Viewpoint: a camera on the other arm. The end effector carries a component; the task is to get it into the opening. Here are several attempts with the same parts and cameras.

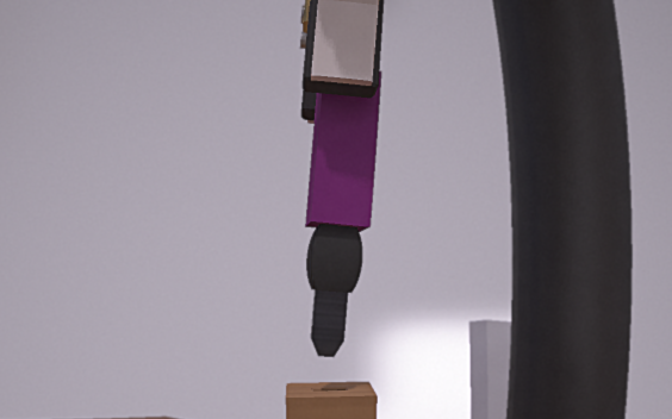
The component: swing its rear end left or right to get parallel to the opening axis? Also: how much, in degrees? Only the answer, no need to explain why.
5 deg left

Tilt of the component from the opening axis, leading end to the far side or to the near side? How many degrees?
4 deg to the near side

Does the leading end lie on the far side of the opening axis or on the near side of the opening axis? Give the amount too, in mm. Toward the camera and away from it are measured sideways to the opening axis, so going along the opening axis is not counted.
5.8 mm to the near side
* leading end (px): (325, 356)

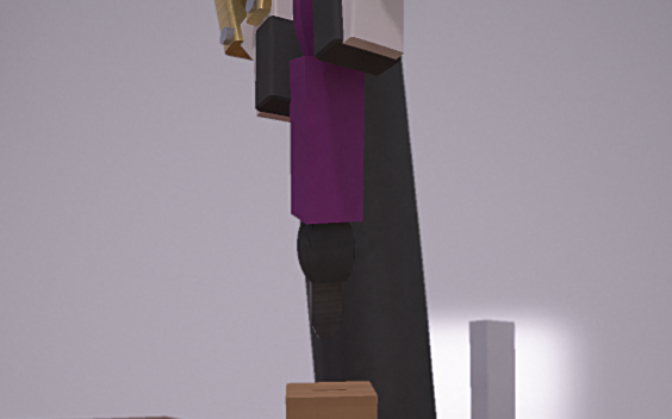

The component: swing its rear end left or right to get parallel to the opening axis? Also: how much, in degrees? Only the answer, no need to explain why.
1 deg left

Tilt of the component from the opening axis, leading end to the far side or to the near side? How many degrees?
14 deg to the far side

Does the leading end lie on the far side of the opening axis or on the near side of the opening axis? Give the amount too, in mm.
3.9 mm to the far side
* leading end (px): (325, 336)

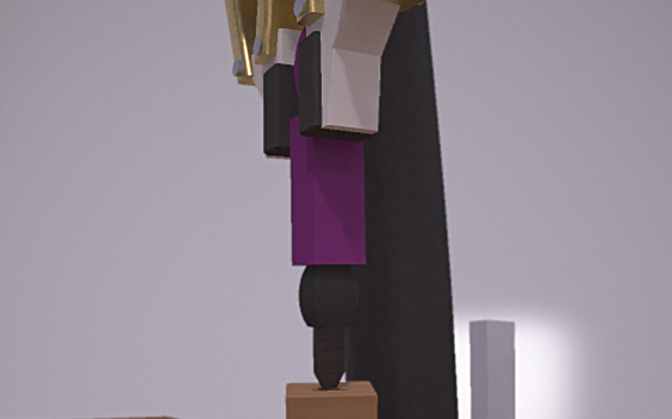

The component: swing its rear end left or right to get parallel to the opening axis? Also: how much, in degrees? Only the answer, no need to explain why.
0 deg

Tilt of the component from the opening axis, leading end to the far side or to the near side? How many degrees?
3 deg to the near side

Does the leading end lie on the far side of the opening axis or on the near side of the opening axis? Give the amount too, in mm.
0.1 mm to the far side
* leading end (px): (329, 388)

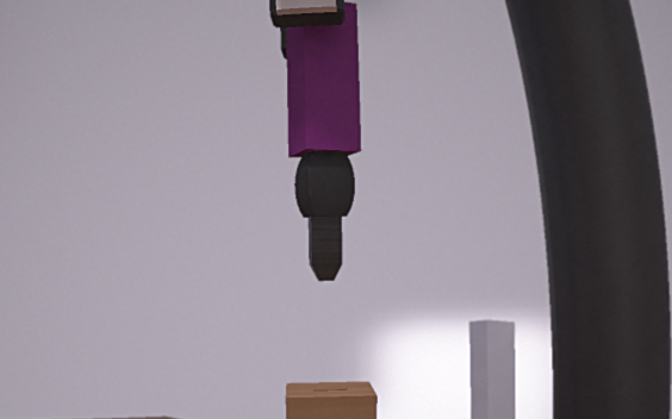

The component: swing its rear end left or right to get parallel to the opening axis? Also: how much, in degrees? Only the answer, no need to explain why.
0 deg

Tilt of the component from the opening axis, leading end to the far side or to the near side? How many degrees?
1 deg to the far side

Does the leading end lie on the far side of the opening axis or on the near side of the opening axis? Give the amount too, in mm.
1.8 mm to the near side
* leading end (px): (326, 280)

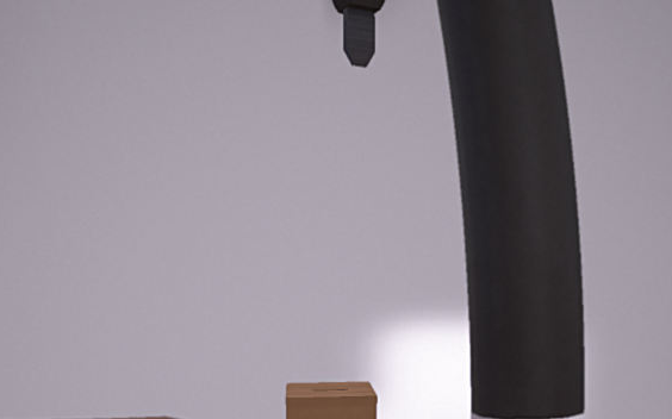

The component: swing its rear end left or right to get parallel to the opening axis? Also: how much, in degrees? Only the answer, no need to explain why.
1 deg left

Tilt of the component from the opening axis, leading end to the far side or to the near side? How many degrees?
0 deg

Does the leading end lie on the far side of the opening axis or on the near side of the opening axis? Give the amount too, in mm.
0.8 mm to the far side
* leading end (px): (359, 66)

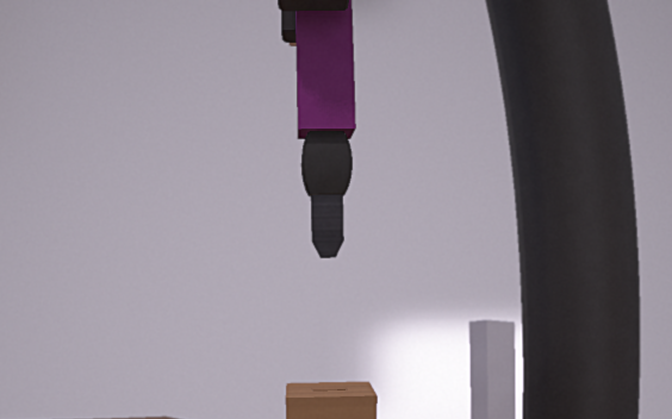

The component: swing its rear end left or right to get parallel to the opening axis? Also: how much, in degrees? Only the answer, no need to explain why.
0 deg

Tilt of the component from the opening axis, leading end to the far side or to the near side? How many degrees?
0 deg

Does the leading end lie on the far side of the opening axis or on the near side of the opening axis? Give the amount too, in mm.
0.0 mm
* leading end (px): (328, 258)

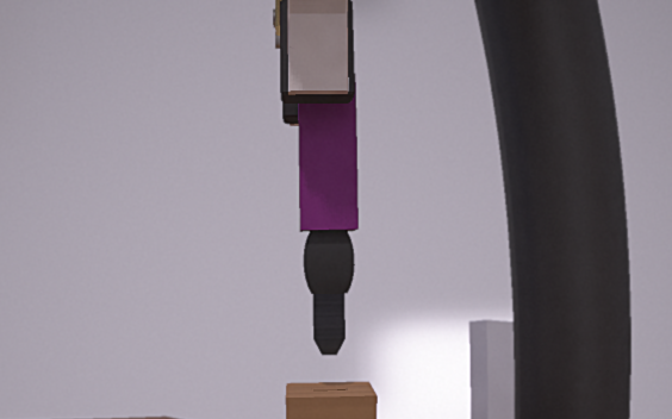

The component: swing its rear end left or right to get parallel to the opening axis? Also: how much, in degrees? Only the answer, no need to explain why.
0 deg

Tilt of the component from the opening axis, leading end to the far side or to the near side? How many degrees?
0 deg

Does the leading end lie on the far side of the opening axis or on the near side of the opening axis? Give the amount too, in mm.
0.0 mm
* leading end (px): (329, 354)
